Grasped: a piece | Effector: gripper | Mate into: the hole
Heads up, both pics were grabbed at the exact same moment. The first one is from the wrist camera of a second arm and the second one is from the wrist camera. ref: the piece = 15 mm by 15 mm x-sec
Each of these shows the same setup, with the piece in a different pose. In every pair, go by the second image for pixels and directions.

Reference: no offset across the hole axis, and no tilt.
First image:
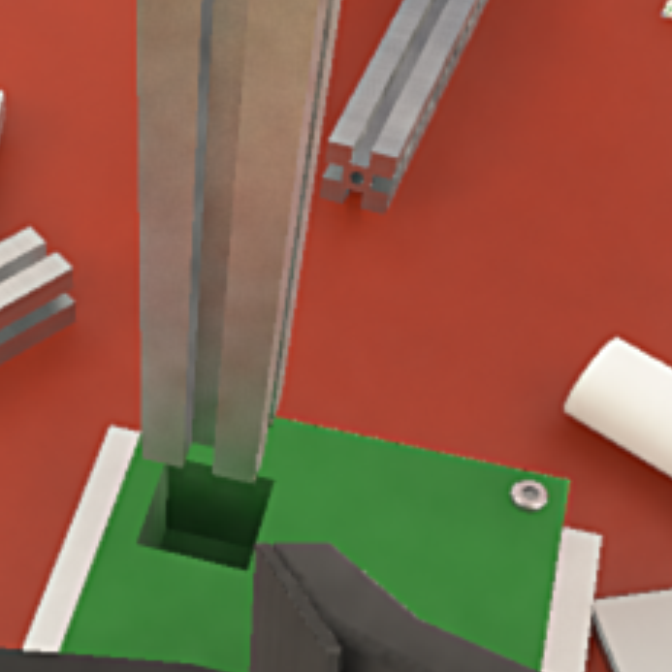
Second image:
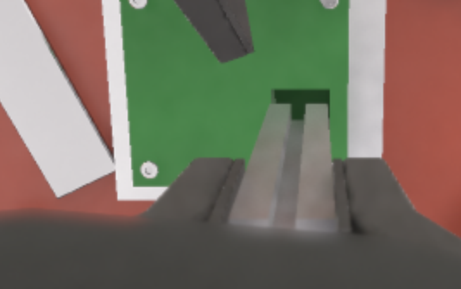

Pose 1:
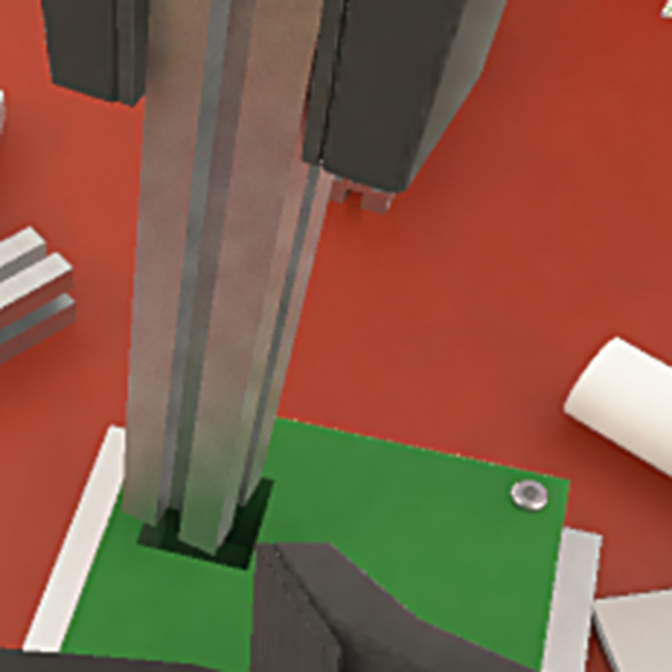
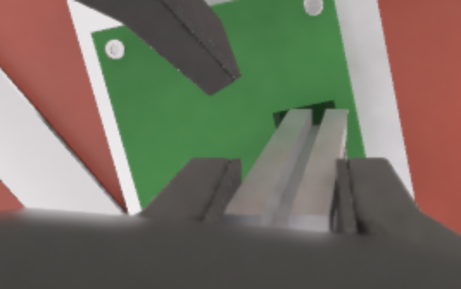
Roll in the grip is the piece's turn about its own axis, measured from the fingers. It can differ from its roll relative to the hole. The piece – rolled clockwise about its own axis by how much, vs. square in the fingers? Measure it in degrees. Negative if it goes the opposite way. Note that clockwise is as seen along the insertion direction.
0
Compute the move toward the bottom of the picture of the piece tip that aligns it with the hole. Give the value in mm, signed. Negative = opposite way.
0
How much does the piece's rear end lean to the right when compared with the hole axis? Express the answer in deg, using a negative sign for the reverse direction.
-3
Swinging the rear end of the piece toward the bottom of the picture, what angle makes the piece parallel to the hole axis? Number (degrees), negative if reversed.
0
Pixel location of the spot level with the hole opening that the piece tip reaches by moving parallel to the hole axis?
(318, 135)
